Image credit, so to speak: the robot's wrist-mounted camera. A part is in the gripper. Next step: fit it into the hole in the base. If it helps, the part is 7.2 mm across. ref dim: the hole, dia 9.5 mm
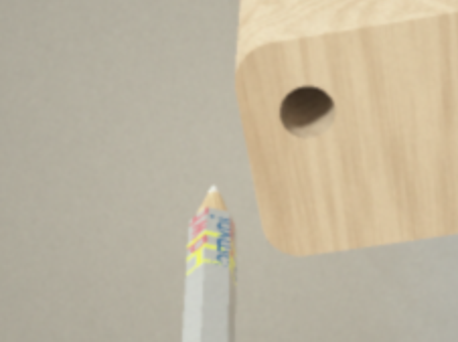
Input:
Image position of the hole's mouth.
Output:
[307, 112]
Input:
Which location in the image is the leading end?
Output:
[214, 187]
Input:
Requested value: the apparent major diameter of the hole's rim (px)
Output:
56
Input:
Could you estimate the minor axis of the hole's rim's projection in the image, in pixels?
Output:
52
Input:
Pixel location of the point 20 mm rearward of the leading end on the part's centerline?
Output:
[211, 265]
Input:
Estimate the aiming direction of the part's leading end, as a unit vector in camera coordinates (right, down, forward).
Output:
[0.00, -0.68, 0.73]
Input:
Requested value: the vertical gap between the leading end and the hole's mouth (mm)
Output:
25.1
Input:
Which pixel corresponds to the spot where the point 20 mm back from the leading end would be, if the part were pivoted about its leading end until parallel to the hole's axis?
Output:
[208, 254]
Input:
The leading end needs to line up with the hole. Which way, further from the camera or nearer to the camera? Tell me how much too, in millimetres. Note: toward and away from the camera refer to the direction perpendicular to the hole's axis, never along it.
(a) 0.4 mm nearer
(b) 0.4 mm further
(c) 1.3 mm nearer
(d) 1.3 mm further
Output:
c
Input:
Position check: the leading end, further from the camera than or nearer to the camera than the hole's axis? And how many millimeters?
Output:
1.3 mm further
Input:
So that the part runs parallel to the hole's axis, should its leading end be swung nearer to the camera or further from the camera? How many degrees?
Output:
6° further
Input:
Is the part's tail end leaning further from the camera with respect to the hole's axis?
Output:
yes
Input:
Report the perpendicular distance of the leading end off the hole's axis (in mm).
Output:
14.7
